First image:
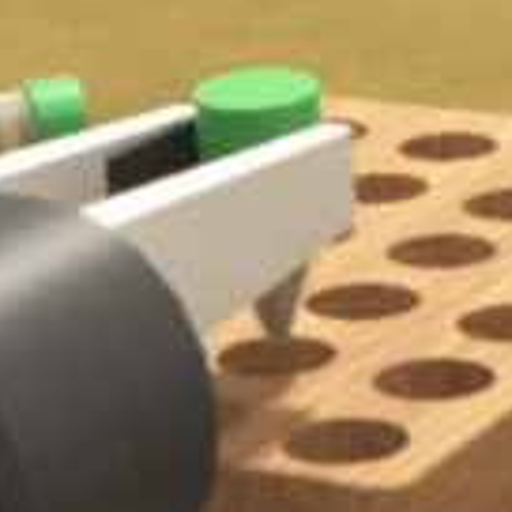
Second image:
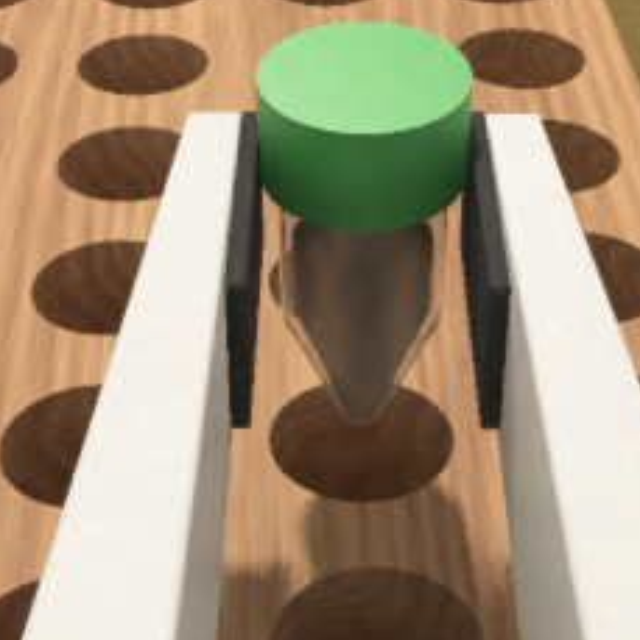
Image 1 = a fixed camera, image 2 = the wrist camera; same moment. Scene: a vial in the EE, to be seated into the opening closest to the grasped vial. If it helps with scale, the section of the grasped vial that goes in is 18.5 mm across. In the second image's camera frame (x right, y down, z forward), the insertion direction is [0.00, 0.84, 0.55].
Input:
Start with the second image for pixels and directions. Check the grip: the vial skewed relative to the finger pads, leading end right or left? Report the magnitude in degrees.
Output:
0°
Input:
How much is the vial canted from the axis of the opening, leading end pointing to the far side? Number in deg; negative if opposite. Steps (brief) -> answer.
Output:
Leading end at (360, 412)
30 mm back along its center line: (362, 210)
If it were straight, that would be at (364, 203)
The difference has a component of 7.2 px to the near side
At about 4.99 px/mm, that's 7.2 / 4.99 = 1.4 mm
Its back end leans asin(1.4 / 30) = 3° that way, so its leading end points to the far side
So: 3
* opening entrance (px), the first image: (276, 356)
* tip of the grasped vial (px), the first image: (278, 338)
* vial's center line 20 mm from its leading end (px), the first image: (269, 234)
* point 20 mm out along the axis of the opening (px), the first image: (270, 251)
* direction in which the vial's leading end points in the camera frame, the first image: [0.08, 0.93, 0.35]
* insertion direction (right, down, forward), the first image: [0.05, 0.95, 0.32]
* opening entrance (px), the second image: (361, 437)
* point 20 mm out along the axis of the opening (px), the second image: (363, 304)
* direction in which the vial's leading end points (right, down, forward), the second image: [0.01, 0.81, 0.59]
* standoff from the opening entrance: 3.0 mm
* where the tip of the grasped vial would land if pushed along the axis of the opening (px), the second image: (360, 431)
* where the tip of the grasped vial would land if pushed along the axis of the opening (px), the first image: (279, 353)
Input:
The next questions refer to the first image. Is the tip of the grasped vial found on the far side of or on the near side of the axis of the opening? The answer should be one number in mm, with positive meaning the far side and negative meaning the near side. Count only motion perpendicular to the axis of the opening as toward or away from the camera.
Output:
1.0
